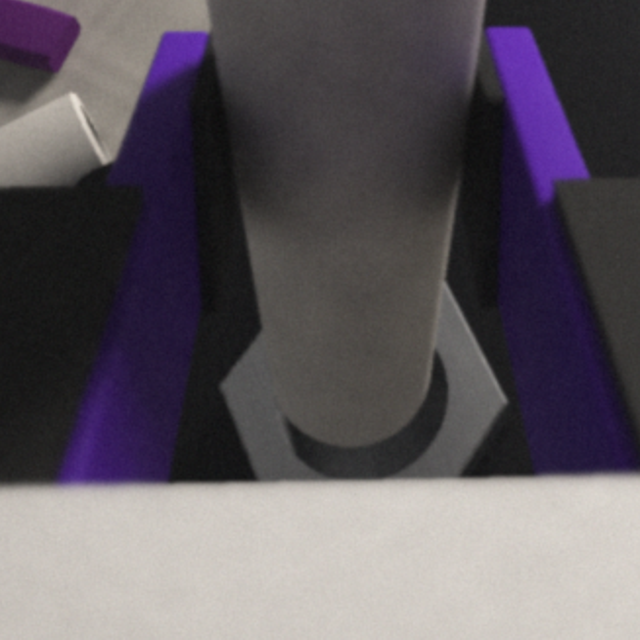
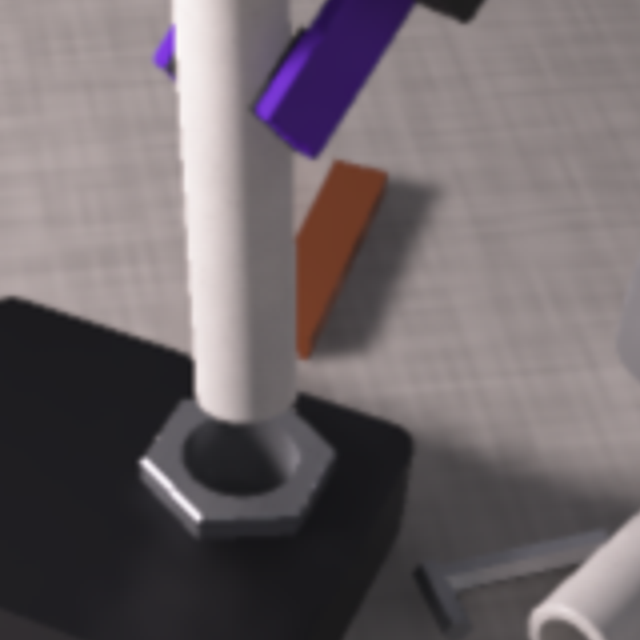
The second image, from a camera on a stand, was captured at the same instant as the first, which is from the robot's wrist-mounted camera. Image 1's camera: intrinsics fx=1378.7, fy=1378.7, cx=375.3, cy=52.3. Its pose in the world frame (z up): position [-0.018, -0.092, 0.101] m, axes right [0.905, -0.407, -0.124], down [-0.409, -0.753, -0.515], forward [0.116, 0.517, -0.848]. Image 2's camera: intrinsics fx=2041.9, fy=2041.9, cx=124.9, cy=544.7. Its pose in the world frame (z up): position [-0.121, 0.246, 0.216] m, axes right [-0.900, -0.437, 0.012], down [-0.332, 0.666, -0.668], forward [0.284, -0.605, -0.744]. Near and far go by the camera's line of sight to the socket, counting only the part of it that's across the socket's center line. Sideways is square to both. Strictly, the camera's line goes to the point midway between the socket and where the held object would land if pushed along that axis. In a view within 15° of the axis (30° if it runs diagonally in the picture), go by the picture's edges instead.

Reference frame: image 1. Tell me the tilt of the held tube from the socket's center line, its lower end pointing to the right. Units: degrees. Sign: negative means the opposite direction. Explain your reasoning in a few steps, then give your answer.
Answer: Lower end at [350, 366]
50 mm back along its center line: [348, 198]
If it were straight, that would be at [276, 196]
The difference has a component of 65.1 px to the right
At about 10.64 px/mm, that's 65.1 / 10.64 = 6.1 mm
Its top leans asin(6.1 / 50) = 7° that way, so its lower end points to the left
Answer: -7

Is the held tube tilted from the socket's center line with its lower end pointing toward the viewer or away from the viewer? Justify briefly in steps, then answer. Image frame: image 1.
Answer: Lower end at [350, 366]
50 mm back along its center line: [348, 198]
If it were straight, that would be at [276, 196]
The difference has a component of 28.3 px toward the viewer
At about 9.48 px/mm, that's 28.3 / 9.48 = 3.0 mm
Its top leans asin(3.0 / 50) = 3° that way, so its lower end points away from the viewer
Answer: Away

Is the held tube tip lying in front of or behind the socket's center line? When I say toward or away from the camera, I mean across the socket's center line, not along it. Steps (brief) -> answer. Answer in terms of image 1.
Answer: Image 1: lower end at [350, 366], socket at [360, 393]
Image 2: lower end at [247, 391], socket at [239, 455]
Let g be the gap along the axis, d the offset away from image 1's camera, and s the offset to the right in image 1
s ≈ 0.2 mm
In image 1 it looks 3.5 mm out along the axis: 0.33 g + 0.95 d = 3.5
In image 2 it looks 12.8 mm out along the axis: 0.7 g - 0.66 d + 0.26 s = 12.8
Solving: g = 16.3 mm, d = -2.0 mm
Answer: In front
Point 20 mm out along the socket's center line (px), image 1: [339, 344]
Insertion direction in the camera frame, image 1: [0.12, 0.51, 0.85]
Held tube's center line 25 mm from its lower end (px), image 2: [243, 287]
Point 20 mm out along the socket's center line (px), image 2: [244, 383]
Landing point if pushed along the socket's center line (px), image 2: [242, 448]
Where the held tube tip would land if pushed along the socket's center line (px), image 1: [367, 405]

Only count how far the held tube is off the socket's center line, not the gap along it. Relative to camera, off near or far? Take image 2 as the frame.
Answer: Far

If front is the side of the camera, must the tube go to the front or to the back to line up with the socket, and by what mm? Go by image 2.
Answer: To the front, 1.9 mm.
